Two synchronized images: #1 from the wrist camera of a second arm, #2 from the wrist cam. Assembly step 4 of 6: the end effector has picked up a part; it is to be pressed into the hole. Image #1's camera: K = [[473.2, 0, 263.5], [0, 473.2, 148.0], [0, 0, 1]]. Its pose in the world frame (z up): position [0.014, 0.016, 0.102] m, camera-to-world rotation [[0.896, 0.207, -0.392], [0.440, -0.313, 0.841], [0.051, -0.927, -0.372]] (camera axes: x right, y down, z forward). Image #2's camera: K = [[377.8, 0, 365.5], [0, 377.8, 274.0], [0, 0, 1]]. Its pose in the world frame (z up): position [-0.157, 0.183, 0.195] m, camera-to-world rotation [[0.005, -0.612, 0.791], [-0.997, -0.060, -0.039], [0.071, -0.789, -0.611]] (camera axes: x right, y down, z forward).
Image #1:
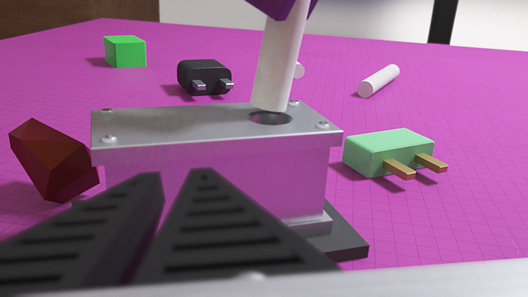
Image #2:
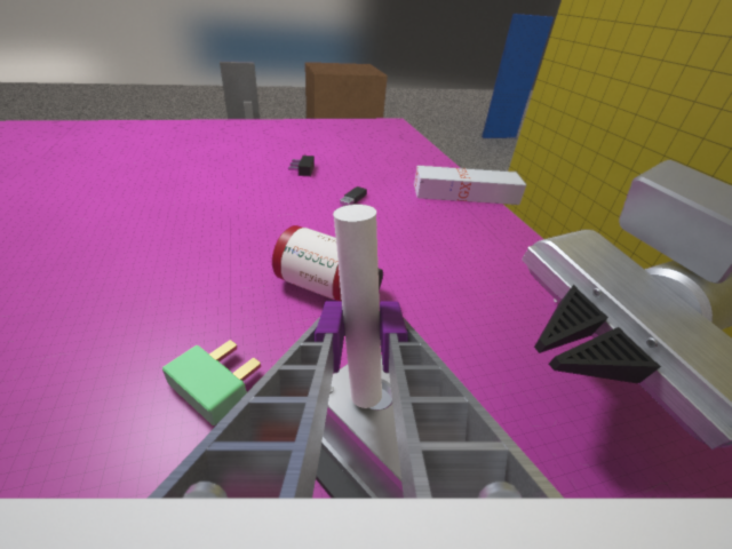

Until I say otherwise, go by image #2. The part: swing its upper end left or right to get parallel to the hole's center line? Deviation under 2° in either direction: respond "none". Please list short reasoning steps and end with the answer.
Tip at (366, 395)
50 mm back along its center line: (360, 303)
If it were straight, that would be at (376, 313)
The difference has a component of 17.3 px left
At about 2.71 px/mm, that's 17.3 / 2.71 = 6.4 mm
Its upper end leans asin(6.4 / 50) = 7° that way, so its tip points right
So: right
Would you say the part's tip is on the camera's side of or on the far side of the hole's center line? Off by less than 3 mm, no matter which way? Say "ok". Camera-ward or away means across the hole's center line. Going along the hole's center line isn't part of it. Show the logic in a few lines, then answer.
Image #2: tip at (366, 395), hole at (376, 393)
Image #1: tip at (268, 106), hole at (269, 117)
Let g be the gap along the axis, d the offset away from image #2's camera, and s the offset to the right in image #2
s ≈ -4.3 mm
In image #2 it looks -1.5 mm out along the axis: 0.58 g + 0.82 d + 0.02 s = -1.5
In image #1 it looks 4.3 mm out along the axis: 0.95 g - 0.16 d - 0.26 s = 4.3
Solving: g = 2.7 mm, d = -3.7 mm
So: camera's side
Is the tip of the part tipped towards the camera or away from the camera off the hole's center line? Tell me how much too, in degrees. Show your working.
If it were straight, the part would be seen about 35° from end-on
It's seen about 41° from end-on
Its upper end leans 41 - 35 = 6° away from the camera, so its tip points towards the camera
So: 6° towards
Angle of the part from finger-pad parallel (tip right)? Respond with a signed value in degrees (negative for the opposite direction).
3
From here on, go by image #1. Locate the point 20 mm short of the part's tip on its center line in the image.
(279, 53)
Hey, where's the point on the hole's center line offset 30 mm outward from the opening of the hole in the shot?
(274, 35)
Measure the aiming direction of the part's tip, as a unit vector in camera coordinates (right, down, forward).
[-0.20, 0.93, 0.31]
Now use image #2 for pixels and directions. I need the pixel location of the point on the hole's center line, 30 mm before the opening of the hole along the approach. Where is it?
(382, 349)
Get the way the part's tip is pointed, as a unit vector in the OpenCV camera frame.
[0.04, 0.85, 0.52]
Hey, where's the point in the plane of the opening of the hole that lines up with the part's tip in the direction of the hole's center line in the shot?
(366, 398)
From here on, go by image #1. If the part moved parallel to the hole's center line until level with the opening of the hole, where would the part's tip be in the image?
(267, 112)
